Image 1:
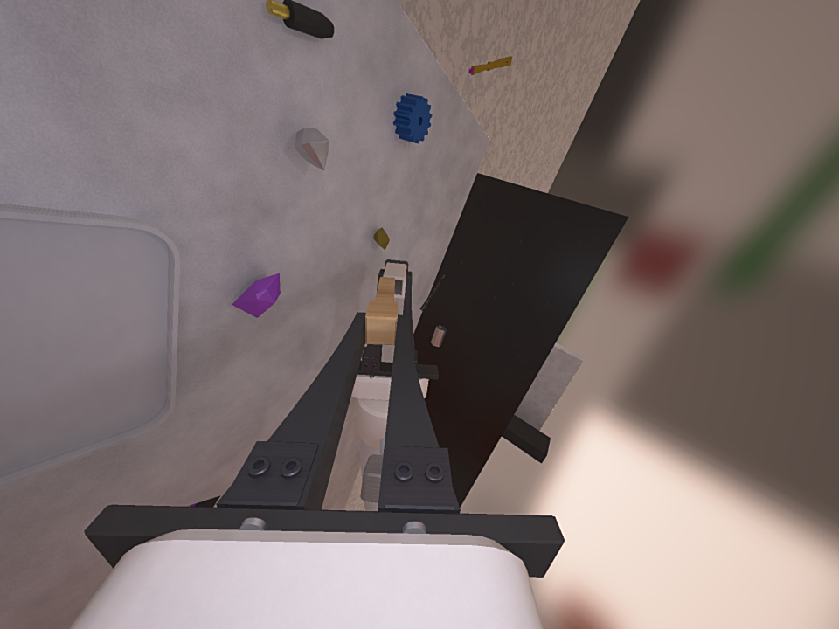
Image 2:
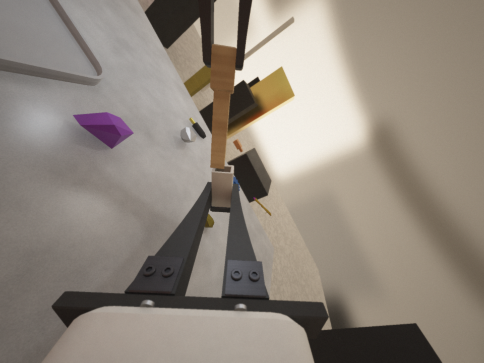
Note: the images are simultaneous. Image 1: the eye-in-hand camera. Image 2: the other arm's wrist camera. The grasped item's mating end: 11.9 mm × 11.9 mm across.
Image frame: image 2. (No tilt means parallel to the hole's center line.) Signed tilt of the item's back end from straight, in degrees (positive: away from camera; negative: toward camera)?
+4°
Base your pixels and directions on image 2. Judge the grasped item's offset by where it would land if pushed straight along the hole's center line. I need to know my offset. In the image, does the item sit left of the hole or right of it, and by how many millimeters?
Left of it, 5.0 mm
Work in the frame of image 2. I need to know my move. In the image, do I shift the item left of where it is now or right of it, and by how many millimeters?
Right of it, 5.0 mm
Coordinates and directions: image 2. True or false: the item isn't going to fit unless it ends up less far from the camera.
True
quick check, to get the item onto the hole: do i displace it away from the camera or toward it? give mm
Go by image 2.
toward the camera, 3.0 mm
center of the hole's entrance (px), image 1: (393, 287)
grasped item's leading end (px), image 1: (387, 284)
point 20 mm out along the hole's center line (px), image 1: (392, 296)
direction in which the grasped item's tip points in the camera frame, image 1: [-0.06, -0.39, 0.92]
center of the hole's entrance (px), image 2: (223, 168)
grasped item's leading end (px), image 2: (217, 166)
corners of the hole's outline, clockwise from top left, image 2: (216, 165), (231, 166), (230, 172), (214, 171)
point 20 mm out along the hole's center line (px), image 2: (224, 146)
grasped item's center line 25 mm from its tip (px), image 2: (219, 138)
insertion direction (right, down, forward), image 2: [-0.08, 0.89, 0.45]
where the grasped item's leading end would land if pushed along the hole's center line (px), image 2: (217, 167)
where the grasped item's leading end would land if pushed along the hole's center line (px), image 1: (387, 283)
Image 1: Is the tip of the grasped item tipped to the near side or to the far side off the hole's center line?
far side
